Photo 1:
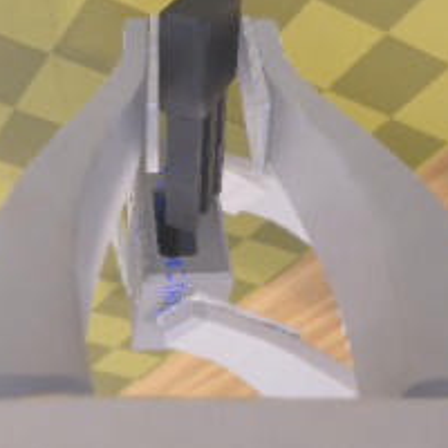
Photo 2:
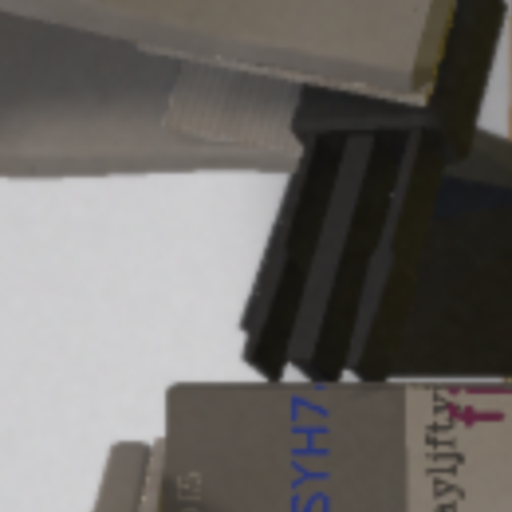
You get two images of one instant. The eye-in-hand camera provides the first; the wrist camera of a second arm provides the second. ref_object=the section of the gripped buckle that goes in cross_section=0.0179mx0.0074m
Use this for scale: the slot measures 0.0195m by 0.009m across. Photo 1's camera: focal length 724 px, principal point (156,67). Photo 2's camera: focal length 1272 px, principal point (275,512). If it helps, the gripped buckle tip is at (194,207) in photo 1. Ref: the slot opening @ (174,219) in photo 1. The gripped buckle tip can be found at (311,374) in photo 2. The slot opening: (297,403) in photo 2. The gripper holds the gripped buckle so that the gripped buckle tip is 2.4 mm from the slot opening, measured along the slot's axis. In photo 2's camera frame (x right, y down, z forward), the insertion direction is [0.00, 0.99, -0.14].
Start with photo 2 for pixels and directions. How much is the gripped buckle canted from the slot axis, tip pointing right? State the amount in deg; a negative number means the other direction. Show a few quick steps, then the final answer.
Tip at (311,374)
30 mm back along its center line: (375,148)
If it were straight, that would be at (311,132)
The difference has a component of 65.3 px right
At about 8.25 px/mm, that's 65.3 / 8.25 = 7.9 mm
Its rear end leans asin(7.9 / 30) = 15° that way, so its tip points left
=> -15
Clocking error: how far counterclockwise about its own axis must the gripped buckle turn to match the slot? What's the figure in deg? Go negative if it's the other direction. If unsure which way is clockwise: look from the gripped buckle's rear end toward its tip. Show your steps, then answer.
Across its tip, its midline runs from (254,370) to (371,379)
Matched to the slot, that would run from (245,357) to (378,392)
So it's rolled about 30° clockwise
=> 30
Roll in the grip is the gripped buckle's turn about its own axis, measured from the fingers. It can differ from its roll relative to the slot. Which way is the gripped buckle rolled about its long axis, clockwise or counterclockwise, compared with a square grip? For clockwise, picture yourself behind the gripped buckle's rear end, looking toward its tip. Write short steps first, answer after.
Across its tip, its midline runs from (254,370) to (371,379)
Square in the fingers, that would run from (245,359) to (378,390)
So it's rolled about 24° clockwise
=> Clockwise
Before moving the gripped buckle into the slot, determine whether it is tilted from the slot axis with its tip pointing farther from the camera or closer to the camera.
Closer
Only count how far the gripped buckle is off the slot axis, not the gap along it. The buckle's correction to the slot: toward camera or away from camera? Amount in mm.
Away from camera, 4.4 mm.
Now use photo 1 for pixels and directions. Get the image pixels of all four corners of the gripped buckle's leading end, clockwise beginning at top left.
(192,183), (221,191), (195,233), (164,224)
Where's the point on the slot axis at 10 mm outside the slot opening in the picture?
(179,193)
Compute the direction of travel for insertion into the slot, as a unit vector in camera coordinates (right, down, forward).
[-0.09, 0.72, 0.69]
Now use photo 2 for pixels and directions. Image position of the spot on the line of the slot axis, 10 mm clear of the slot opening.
(297,323)
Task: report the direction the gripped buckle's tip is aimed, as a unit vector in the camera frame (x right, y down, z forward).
[-0.27, 0.94, -0.20]
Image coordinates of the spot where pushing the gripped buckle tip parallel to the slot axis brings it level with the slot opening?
(311,394)
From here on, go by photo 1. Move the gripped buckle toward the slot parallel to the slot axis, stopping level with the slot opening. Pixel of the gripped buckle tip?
(192,213)
